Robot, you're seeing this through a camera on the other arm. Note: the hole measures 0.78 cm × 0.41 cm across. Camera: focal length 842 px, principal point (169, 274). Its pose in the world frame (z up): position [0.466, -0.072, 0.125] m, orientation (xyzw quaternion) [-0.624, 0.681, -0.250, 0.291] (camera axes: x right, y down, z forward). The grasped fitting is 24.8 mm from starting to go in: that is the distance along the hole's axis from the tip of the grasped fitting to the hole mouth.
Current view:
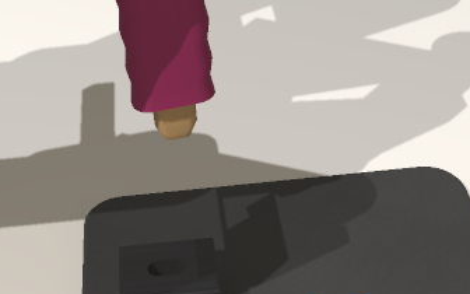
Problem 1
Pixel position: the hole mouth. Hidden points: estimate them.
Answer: (167, 267)

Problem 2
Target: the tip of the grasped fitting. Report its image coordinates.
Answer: (177, 134)

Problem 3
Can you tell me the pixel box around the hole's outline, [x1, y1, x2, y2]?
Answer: [147, 259, 187, 275]

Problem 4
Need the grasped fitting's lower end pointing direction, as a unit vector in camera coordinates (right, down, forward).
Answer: [0.11, 0.71, 0.70]

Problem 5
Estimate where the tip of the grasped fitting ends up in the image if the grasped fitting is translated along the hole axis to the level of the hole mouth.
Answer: (187, 237)

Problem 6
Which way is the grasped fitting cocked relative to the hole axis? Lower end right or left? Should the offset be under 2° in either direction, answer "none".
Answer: none

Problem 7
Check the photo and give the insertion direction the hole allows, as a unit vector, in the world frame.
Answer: [0.00, 0.00, -1.00]

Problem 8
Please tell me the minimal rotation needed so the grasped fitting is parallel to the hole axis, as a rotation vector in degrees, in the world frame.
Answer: [1, 0, 0]

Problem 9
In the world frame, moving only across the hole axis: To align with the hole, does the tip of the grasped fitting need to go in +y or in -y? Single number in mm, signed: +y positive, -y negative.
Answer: +4

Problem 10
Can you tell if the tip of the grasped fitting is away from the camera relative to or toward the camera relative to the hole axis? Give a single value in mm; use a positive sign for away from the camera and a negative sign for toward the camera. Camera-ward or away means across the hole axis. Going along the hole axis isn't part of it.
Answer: +8

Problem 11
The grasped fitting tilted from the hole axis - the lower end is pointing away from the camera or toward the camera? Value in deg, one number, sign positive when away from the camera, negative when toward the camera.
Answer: 0

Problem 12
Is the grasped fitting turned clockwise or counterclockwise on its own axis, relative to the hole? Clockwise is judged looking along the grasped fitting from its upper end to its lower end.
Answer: counterclockwise

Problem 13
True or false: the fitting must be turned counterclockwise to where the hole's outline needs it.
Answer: False
